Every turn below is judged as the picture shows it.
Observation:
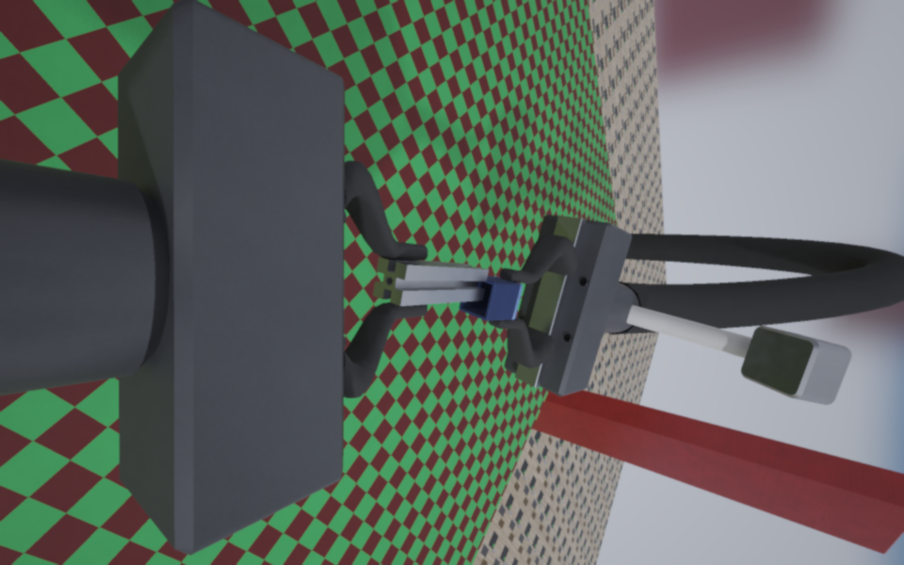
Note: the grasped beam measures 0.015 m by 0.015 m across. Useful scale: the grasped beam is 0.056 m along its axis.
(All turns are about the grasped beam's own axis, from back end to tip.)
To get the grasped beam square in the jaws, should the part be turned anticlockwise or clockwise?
anticlockwise
